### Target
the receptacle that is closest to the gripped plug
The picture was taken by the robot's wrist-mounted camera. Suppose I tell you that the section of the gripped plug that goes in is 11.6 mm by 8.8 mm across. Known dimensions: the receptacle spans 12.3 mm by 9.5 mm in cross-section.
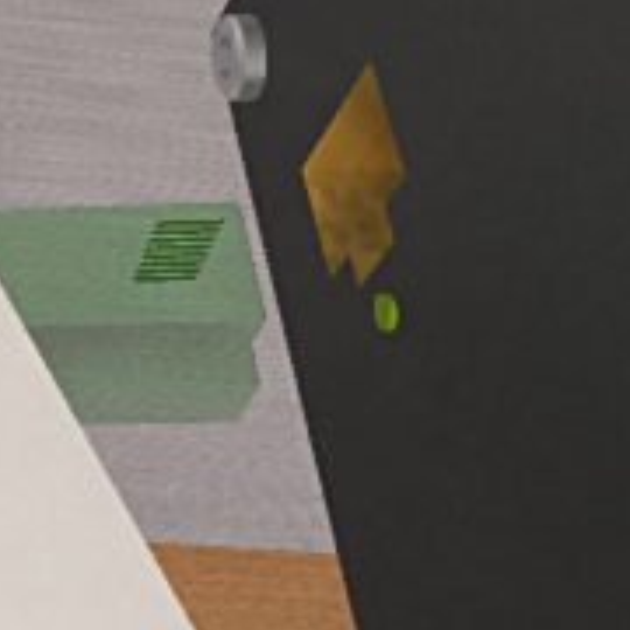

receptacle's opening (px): [350, 172]
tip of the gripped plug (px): [230, 306]
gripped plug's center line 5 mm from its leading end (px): [136, 308]
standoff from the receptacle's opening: 9.1 mm
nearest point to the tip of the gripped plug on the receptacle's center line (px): [191, 172]
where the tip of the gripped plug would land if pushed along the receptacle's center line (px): [399, 306]
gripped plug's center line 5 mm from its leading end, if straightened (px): [137, 306]
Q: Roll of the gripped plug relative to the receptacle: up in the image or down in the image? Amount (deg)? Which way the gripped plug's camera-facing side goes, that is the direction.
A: down, 1°
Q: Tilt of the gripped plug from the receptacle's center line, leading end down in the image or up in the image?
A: up
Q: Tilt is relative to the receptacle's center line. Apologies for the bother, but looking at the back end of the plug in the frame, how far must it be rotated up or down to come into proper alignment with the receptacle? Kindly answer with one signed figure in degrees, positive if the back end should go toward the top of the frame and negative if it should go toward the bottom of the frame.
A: +2°
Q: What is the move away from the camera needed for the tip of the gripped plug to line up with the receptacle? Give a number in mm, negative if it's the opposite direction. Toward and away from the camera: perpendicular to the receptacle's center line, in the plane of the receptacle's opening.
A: 5.4
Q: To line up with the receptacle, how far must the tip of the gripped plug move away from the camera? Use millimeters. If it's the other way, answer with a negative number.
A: 5.4
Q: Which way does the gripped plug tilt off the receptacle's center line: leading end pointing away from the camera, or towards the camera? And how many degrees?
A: towards, 3°
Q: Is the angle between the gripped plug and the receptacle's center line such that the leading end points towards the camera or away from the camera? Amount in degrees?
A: towards, 3°
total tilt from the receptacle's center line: 4°
